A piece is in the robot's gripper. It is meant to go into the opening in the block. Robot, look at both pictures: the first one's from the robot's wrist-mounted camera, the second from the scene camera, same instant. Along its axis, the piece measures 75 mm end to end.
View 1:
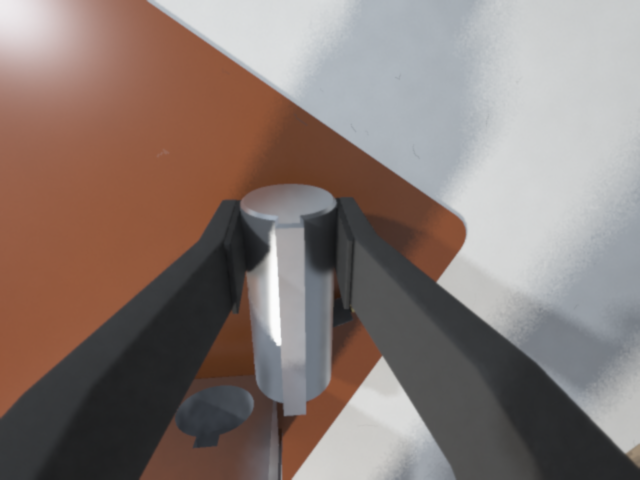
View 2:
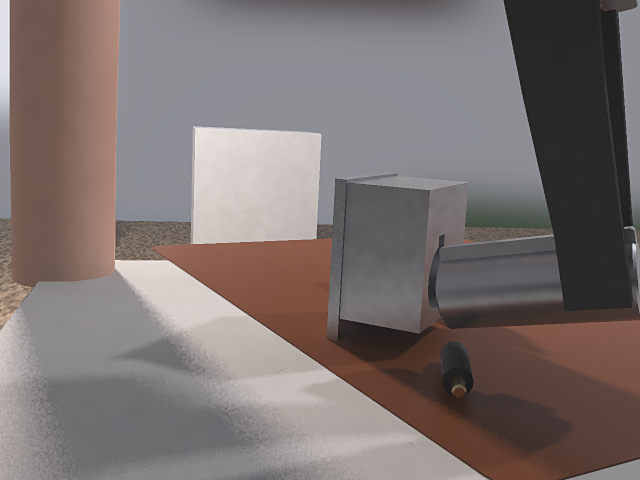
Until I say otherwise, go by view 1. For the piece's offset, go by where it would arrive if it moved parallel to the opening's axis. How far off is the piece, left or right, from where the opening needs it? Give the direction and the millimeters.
31.8 mm right

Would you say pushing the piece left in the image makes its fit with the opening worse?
No

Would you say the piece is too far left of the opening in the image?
No

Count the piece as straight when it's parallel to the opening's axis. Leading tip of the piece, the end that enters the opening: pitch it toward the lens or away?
Toward the lens

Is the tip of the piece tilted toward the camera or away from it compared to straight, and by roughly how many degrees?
Away from the camera, 13.1°
